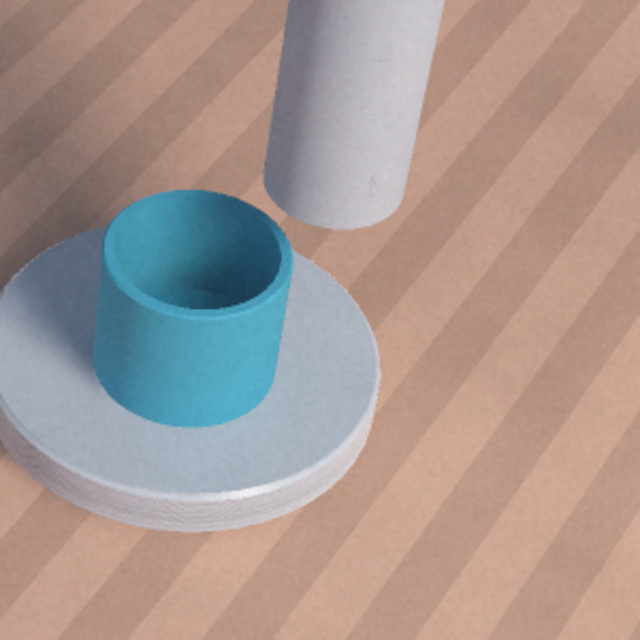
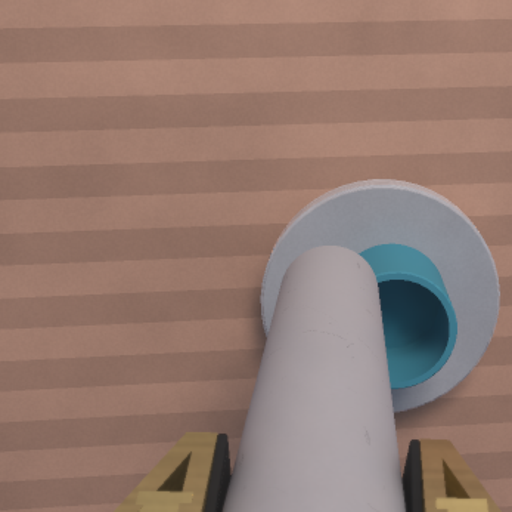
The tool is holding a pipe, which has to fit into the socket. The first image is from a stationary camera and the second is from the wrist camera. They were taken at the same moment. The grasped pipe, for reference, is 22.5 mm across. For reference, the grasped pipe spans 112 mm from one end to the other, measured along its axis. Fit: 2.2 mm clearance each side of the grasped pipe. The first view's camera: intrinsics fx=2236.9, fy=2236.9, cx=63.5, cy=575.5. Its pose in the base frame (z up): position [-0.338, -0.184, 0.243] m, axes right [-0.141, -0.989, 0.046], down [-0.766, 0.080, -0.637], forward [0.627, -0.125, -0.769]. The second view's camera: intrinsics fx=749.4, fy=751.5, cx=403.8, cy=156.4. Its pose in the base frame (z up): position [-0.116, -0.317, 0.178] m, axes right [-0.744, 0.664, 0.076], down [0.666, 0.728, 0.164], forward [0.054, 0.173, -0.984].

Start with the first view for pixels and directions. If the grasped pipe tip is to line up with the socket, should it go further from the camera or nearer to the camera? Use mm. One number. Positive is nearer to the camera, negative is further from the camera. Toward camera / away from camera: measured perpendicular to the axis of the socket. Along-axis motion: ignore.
8.6

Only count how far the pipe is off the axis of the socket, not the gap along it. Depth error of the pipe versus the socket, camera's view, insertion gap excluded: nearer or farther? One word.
farther

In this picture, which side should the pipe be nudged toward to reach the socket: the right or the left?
It should be nudged toward the left.

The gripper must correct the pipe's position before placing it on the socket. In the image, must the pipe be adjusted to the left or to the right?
To the left

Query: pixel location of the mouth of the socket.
(197, 251)

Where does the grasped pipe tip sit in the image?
(333, 181)

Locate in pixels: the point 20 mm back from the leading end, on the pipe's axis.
(351, 80)

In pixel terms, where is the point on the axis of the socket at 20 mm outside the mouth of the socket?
(209, 154)

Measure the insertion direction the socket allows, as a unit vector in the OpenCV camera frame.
[-0.05, 0.64, 0.77]

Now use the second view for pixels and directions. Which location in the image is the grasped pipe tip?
(329, 292)

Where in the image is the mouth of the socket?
(396, 331)

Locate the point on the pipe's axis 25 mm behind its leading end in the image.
(326, 336)

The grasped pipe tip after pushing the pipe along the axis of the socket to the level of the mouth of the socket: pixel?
(330, 277)

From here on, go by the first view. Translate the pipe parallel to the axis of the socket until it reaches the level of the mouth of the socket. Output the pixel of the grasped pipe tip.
(324, 233)

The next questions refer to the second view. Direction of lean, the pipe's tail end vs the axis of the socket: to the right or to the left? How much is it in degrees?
0°
